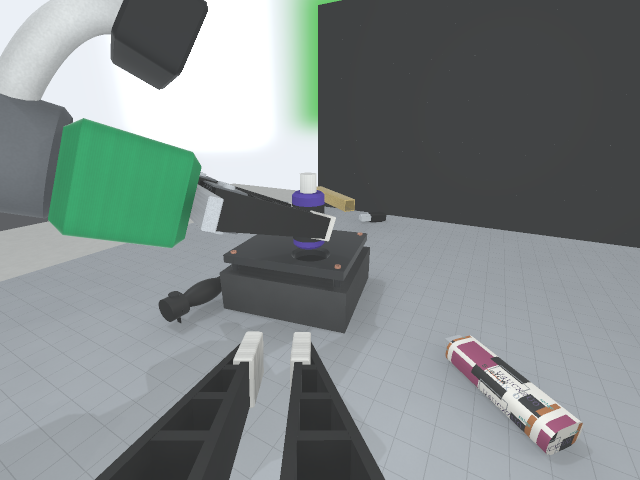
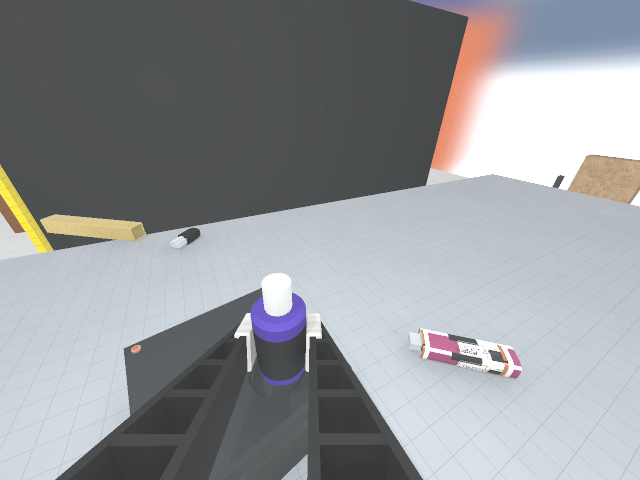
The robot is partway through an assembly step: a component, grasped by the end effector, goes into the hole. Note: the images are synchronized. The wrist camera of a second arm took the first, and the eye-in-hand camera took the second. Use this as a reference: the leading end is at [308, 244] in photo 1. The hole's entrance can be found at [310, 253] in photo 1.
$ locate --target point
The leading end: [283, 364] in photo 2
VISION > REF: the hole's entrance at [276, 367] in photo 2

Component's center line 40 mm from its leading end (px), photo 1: [308, 188]
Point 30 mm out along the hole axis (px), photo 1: [310, 214]
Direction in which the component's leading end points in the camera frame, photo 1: [0.00, 0.94, 0.34]
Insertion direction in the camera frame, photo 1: [0.00, 0.94, 0.34]
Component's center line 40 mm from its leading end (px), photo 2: [278, 302]
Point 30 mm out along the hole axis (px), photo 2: [272, 327]
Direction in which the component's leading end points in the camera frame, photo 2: [-0.02, 0.87, 0.50]
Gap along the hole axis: 9.0 mm
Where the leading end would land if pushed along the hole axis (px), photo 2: [284, 375]
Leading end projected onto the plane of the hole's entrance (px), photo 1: [309, 256]
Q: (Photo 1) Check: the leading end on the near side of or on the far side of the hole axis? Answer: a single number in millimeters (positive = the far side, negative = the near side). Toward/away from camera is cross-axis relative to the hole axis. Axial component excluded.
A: -5.7
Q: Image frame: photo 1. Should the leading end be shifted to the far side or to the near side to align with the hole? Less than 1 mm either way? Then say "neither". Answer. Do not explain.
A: Far side
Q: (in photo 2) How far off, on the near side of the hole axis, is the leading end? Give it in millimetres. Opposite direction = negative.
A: 4.8
